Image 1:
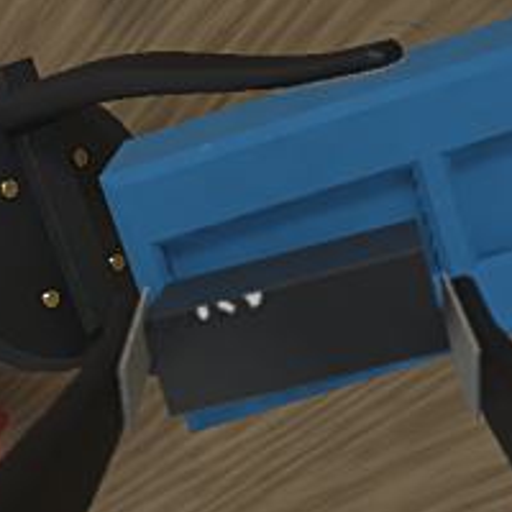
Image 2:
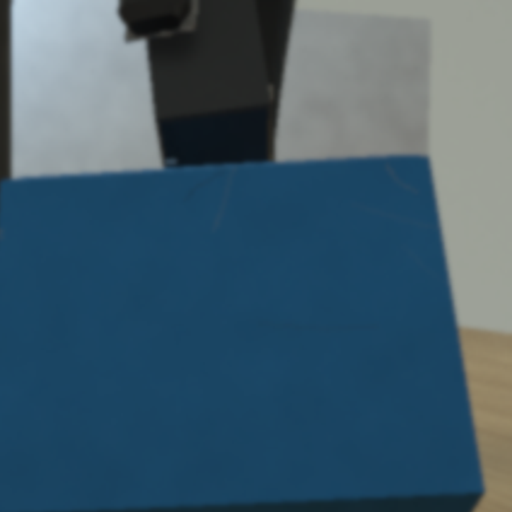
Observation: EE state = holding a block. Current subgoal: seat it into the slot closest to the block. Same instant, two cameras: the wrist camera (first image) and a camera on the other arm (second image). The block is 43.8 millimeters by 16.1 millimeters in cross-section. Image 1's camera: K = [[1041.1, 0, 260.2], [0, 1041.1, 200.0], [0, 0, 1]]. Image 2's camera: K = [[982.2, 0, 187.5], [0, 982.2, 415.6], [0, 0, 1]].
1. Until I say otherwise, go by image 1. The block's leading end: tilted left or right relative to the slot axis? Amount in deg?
6° right
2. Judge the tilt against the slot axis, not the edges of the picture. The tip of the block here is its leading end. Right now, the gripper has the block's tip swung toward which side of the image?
Right
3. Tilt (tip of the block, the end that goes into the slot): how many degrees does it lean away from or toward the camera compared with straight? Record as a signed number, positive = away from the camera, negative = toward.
4°
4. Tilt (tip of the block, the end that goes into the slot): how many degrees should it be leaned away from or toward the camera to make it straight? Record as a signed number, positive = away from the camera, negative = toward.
-4°
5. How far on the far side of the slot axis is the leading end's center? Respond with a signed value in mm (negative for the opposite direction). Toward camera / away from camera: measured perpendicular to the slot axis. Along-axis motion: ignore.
1.5
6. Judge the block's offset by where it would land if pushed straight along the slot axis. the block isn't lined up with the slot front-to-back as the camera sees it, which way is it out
back, away from the camera
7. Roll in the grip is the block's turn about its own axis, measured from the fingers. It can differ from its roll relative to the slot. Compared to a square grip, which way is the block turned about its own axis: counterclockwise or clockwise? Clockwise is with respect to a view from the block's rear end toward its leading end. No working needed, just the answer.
counterclockwise
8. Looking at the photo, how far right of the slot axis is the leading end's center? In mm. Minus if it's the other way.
-1.3
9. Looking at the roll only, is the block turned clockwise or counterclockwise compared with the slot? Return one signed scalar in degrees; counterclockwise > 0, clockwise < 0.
-1
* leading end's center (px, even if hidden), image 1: x=302, y=295
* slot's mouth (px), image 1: x=302, y=262
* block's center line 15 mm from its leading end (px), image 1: x=296, y=320
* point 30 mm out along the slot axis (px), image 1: x=313, y=313
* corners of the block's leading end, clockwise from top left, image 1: x=170, y=284, x=414, y=220, x=437, y=306, x=195, y=366
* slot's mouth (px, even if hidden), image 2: x=216, y=286
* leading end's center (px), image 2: x=220, y=199
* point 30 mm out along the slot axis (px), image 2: x=208, y=132
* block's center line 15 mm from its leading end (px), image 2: x=209, y=120
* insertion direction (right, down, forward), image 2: [0.03, 0.91, -0.42]
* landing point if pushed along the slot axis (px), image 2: x=224, y=280
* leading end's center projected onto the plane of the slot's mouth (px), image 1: x=297, y=270
